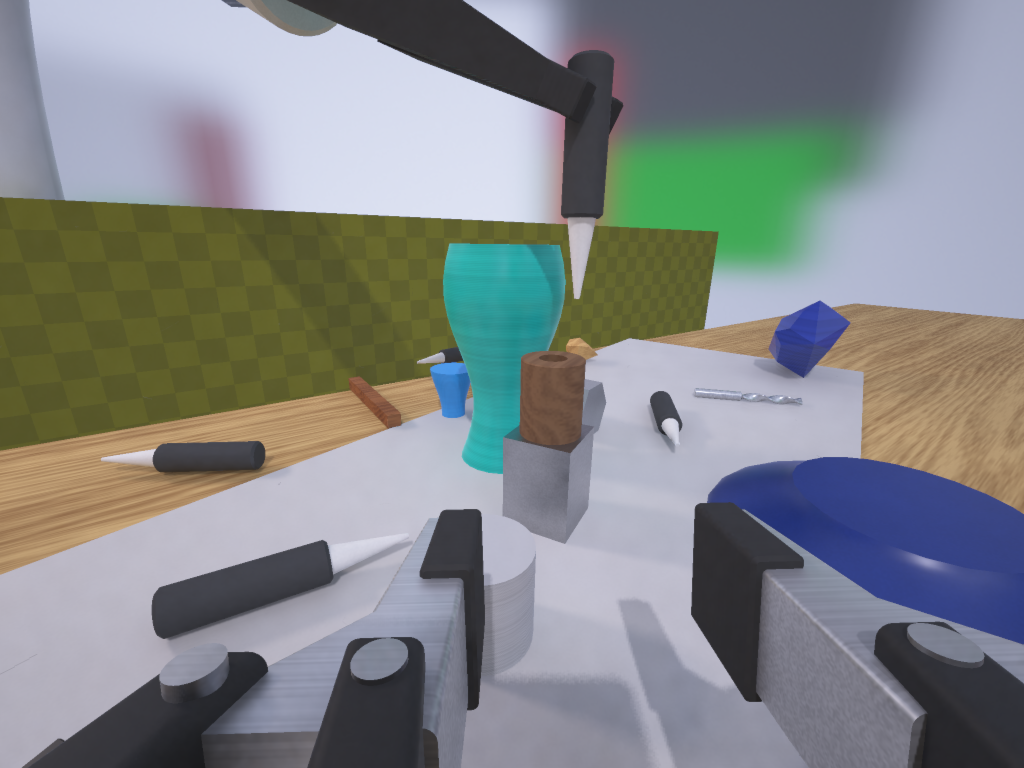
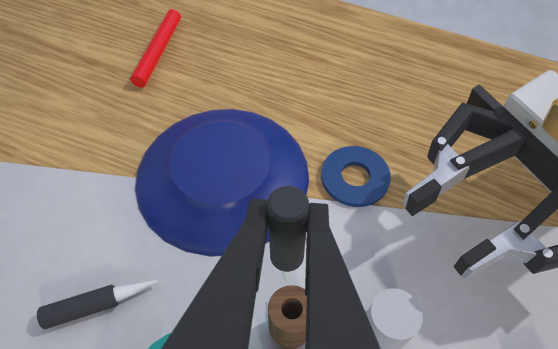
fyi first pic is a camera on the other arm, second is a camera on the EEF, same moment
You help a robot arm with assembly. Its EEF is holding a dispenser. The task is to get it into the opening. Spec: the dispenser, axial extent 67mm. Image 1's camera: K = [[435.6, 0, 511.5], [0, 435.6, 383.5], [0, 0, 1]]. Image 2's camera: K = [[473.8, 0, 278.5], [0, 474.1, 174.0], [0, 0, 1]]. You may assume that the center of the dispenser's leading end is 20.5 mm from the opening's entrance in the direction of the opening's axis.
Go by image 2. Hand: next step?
Shift the dispenser 3 mm to the right and 6 mm toward the viewer. Then slide it straight in.
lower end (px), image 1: (576, 298)
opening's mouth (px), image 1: (553, 358)
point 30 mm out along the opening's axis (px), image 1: (557, 268)
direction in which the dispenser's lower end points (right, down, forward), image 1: [-0.02, 0.95, 0.30]
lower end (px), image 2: (286, 279)
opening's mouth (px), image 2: (292, 308)
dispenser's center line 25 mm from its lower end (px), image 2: (286, 256)
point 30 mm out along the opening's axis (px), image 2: (294, 285)
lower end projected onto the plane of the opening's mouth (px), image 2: (285, 295)
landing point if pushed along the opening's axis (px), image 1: (573, 358)
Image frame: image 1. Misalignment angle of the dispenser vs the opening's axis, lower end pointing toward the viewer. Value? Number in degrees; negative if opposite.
0.5
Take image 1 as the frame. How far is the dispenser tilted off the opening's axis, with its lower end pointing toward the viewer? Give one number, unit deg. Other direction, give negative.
0.5
